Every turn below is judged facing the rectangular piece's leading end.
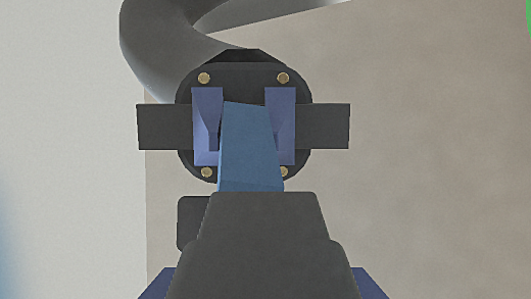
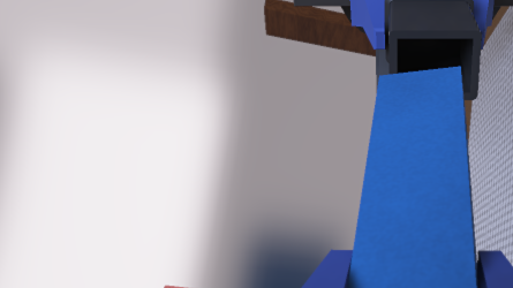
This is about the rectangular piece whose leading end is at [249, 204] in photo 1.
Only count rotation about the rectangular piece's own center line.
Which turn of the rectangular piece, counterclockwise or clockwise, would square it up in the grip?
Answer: counterclockwise
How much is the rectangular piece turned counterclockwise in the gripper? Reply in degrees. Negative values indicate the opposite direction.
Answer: -8
